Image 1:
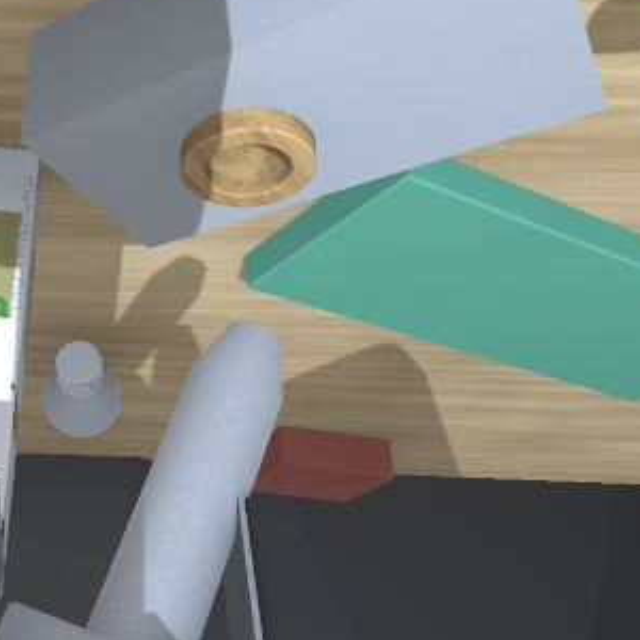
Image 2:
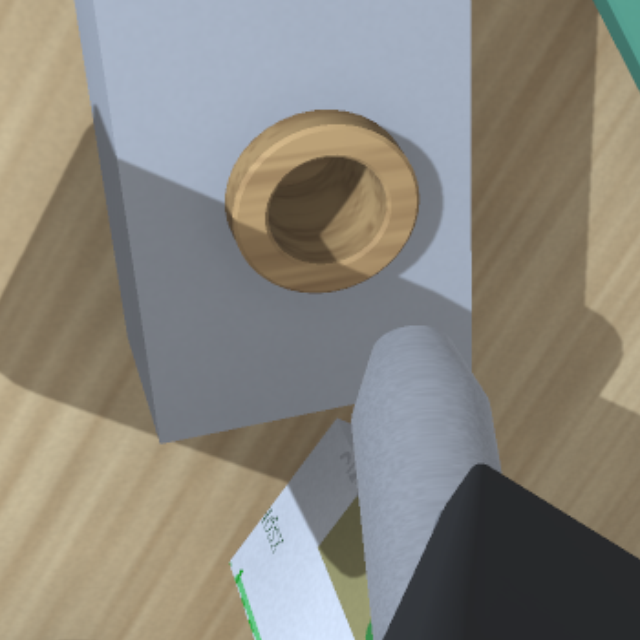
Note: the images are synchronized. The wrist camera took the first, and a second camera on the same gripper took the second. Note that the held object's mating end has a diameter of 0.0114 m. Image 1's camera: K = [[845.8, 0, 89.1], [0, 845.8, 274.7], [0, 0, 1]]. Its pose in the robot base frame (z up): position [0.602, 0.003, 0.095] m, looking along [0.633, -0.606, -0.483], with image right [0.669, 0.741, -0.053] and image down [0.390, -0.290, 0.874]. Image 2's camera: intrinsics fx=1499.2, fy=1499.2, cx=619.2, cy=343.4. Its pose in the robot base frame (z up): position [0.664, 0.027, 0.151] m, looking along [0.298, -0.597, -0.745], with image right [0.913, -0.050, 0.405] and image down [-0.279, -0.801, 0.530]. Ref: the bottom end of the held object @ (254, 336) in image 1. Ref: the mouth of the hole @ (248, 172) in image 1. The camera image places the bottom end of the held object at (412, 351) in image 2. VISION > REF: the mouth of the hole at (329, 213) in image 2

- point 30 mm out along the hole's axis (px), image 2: (424, 383)
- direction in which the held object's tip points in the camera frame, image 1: [0.40, -0.81, 0.43]
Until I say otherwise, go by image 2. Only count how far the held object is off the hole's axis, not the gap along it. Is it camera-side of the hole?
No.
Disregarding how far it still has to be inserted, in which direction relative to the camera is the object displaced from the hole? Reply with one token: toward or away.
away
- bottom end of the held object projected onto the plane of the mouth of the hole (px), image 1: (247, 175)
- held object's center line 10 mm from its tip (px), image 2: (425, 447)
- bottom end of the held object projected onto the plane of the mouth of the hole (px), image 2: (336, 216)
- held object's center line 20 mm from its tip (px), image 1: (199, 483)
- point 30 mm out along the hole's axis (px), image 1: (257, 374)
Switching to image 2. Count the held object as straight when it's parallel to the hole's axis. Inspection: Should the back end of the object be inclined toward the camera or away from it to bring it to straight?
The back end should be inclined 12.0° toward the camera.
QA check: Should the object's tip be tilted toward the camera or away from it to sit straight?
The tip should be tilted 12.0° away from the camera.
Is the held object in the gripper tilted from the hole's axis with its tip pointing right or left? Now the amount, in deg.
16.8 degrees right
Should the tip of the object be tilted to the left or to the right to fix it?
The tip should be tilted to the left.
